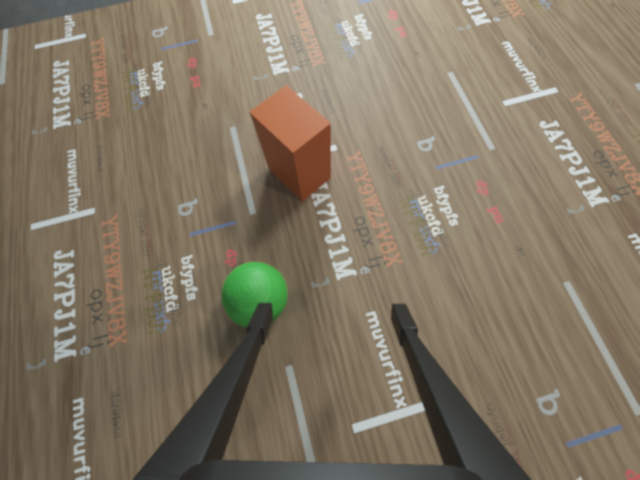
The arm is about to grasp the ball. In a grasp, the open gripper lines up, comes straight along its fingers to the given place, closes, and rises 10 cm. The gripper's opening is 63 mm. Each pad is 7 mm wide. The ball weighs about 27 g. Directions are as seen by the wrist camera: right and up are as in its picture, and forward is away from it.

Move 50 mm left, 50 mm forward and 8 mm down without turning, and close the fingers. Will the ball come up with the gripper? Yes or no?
Yes

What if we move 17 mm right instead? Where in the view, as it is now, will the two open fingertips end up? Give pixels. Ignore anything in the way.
[305, 311] and [423, 312]

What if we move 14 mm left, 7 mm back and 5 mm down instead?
[243, 324] and [365, 325]

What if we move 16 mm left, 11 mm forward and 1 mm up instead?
[248, 305] and [359, 305]

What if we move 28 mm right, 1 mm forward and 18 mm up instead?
[324, 278] and [442, 278]

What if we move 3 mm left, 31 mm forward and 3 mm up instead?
[274, 295] and [375, 295]

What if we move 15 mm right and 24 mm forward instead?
[302, 302] and [406, 303]

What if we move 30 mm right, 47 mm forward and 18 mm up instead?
[326, 269] and [420, 269]

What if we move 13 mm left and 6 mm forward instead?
[251, 308] and [365, 309]
